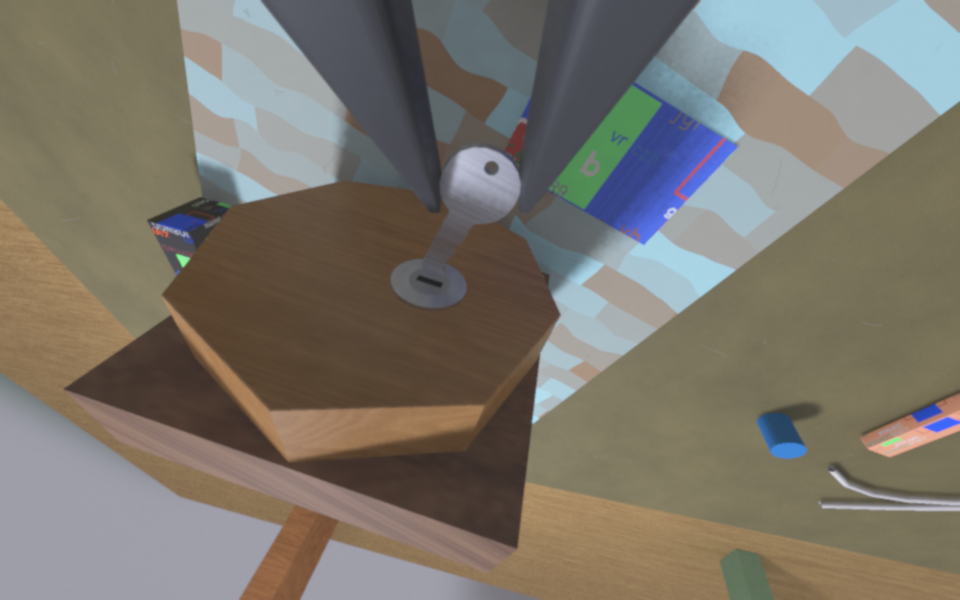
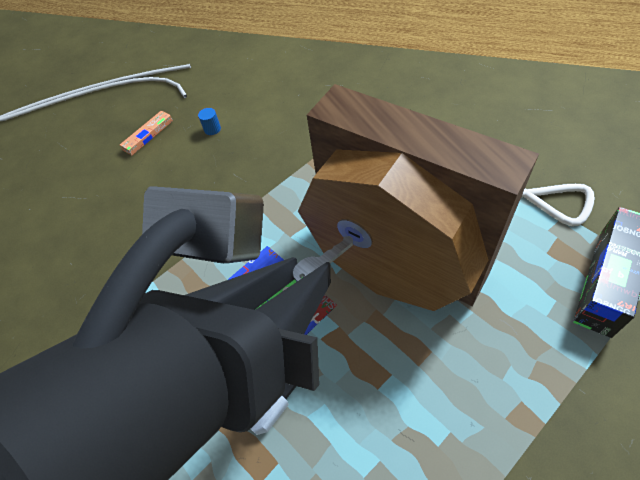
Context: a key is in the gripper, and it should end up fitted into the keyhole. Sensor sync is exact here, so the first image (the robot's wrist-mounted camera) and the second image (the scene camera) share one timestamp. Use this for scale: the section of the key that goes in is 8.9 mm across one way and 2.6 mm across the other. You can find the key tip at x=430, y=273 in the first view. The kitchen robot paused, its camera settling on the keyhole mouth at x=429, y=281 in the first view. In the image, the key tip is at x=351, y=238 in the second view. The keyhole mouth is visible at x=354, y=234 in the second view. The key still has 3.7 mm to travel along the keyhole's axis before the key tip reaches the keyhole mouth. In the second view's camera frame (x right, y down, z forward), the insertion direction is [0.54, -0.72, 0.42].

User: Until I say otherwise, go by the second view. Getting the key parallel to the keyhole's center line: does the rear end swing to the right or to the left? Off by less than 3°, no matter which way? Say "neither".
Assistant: Right
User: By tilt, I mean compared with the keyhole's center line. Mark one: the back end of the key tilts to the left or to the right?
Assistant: left
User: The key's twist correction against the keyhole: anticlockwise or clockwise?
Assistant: The twist correction is clockwise.
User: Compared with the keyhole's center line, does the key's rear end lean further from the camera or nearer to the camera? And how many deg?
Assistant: Further, 6°
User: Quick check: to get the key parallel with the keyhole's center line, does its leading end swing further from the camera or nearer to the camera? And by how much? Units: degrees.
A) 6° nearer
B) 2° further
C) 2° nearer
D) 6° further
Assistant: D
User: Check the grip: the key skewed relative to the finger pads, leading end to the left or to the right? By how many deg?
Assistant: Right, 28°
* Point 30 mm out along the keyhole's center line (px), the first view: x=441, y=206
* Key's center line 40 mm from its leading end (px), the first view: x=484, y=178
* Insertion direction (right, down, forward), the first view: [-0.22, 0.73, 0.65]
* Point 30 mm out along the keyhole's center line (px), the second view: x=330, y=267
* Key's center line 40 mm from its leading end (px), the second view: x=307, y=273
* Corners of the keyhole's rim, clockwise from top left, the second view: x=348, y=230, x=360, y=236, x=360, y=238, x=348, y=233
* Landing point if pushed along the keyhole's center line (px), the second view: x=354, y=234
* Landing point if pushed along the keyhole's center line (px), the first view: x=429, y=281
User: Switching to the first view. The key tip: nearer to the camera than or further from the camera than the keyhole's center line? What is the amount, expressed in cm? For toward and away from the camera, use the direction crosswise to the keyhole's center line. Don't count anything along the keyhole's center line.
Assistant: 0.0 cm
